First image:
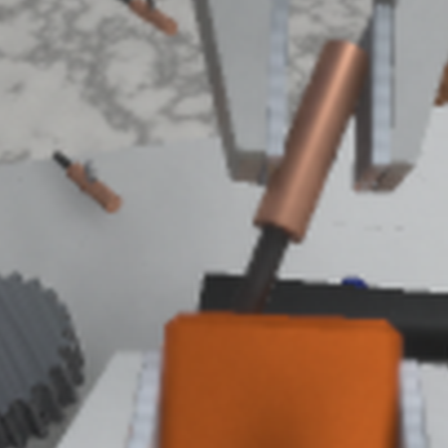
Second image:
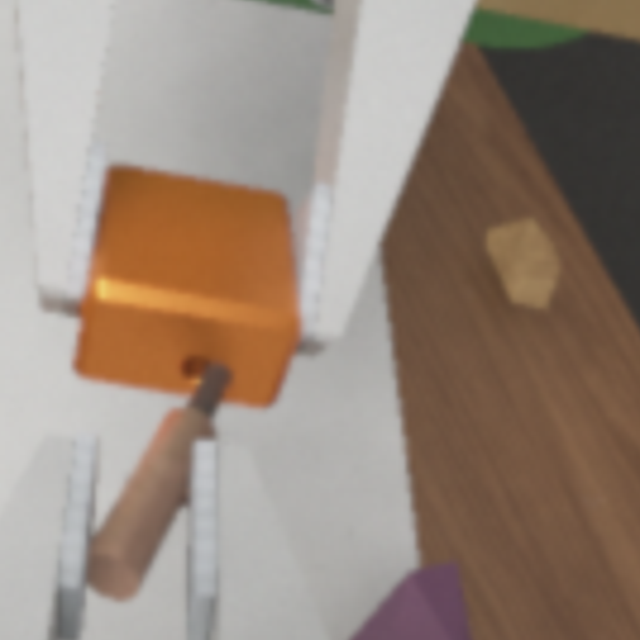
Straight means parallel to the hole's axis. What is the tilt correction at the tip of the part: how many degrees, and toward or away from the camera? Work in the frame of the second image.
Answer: 1.9° toward the camera

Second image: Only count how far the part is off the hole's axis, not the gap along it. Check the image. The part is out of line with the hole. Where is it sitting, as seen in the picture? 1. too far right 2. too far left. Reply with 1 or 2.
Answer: 1

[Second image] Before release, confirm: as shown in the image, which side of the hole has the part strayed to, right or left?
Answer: Right

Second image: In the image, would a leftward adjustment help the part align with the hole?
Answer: Yes

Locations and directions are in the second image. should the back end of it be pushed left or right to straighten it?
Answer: right
